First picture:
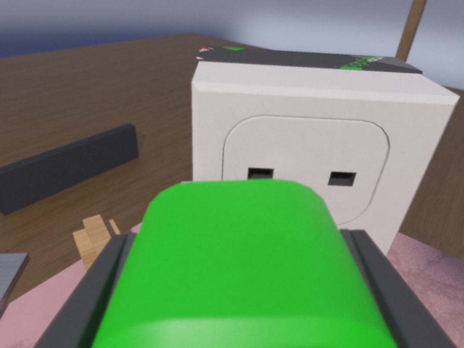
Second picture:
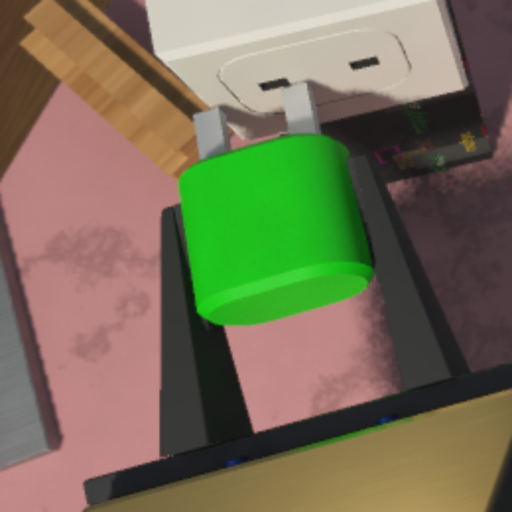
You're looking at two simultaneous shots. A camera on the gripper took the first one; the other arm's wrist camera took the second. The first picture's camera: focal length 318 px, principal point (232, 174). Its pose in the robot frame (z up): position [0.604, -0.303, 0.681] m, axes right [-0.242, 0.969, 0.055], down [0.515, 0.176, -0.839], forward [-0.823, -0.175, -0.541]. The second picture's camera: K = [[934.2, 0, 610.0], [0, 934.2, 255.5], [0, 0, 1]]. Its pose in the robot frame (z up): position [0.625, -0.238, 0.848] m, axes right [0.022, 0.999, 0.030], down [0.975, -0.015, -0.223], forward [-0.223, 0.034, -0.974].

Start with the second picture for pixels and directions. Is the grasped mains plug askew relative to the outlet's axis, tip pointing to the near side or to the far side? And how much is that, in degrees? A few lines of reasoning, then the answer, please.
If it were straight, the grasped mains plug would be seen about 65° from end-on
It's seen about 60° from end-on
Its tail end leans 65 - 60 = 5° to the near side, so its tip points to the far side
Answer: 5 degrees to the far side
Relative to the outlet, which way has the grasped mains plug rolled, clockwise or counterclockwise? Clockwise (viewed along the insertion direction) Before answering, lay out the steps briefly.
Across its tip, its midline runs from (196, 116) to (308, 84)
Matched to the outlet, that would run from (194, 114) to (310, 86)
So it's rolled about 5° counterclockwise
Answer: Counterclockwise
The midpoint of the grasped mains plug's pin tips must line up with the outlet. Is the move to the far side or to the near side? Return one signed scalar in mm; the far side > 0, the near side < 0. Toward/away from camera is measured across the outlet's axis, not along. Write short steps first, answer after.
The second picture: tip at (252, 100), outlet at (319, 73)
The first picture: tip at (235, 185), outlet at (301, 177)
Let g be the gap along the axis, d the offset away from the second picture's camera, and s the offset to the right in the second picture
s ≈ -16.5 mm
In the second picture it looks 3.8 mm out along the axis: 0.9 g + 0.44 d + 0.02 s = 3.8
In the first picture it looks -17.1 mm across the axis (right is positive): -0.6 d + 0.8 s = -17.1
Solving: g = 1.4 mm, d = 6.5 mm
Answer: -6.5
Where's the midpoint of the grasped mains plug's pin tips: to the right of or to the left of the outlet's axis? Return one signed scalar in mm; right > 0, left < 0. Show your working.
Tip at (252, 100), outlet at (319, 73)
Gap along the axis ≈ 1.4 mm
Pushed straight in, it lands at (251, 95)
Its miss has a component of 71.1 px left
Scale that way ≈ 4.3 px/mm
Offset = 71.1 / 4.3 = 16.5 mm
Answer: -16.5
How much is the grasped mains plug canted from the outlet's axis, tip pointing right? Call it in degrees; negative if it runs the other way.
1
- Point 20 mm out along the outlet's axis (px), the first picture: (318, 228)
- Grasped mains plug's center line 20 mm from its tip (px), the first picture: (237, 233)
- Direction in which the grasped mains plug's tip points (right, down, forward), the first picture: [-0.01, -0.47, 0.88]
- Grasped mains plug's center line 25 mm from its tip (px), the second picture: (269, 192)
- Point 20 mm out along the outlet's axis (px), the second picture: (336, 149)
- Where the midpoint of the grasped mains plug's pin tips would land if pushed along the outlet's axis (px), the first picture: (235, 182)
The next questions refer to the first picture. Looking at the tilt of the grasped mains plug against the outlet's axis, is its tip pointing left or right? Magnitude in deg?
2 degrees left
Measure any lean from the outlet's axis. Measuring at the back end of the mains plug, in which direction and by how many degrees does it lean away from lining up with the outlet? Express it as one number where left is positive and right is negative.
-2°
